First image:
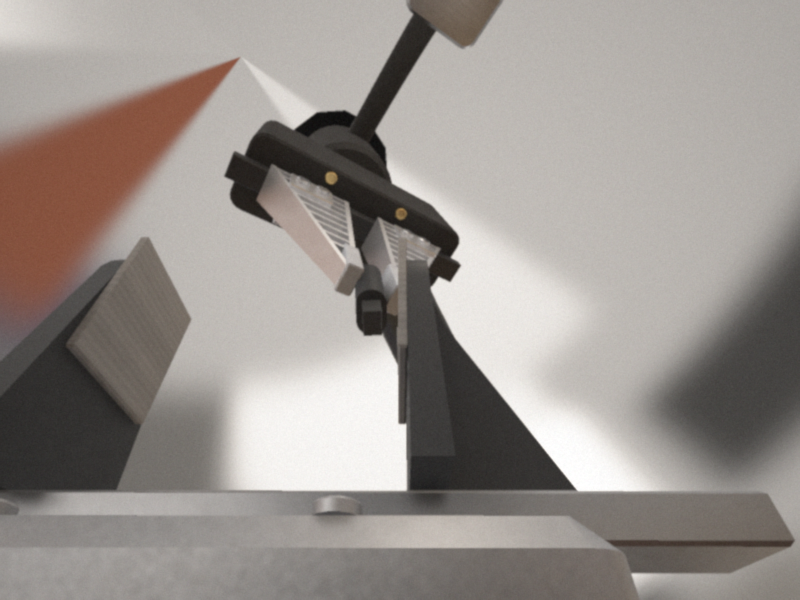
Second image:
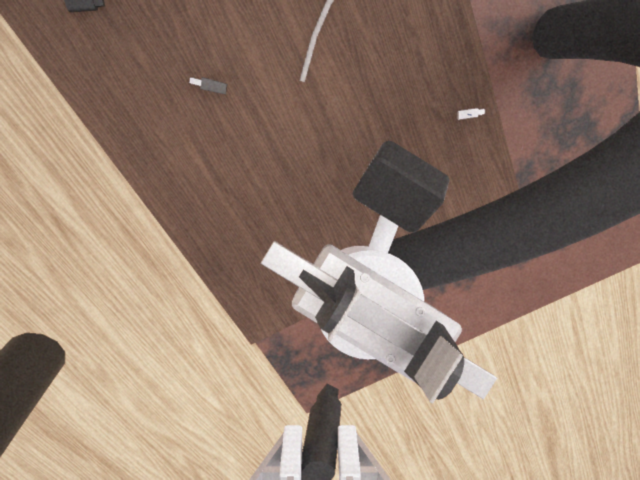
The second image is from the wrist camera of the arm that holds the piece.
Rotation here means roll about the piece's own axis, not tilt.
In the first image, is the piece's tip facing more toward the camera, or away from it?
toward
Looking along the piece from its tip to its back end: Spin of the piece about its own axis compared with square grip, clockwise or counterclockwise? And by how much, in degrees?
counterclockwise, 28.7°
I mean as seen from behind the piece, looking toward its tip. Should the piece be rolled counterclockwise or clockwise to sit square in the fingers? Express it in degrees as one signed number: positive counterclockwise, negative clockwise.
+28.7
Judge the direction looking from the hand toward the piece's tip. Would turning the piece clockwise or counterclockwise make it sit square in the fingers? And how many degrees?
counterclockwise, 28.7°
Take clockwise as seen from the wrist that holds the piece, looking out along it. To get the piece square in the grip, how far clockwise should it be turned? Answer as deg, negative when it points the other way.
-28.7
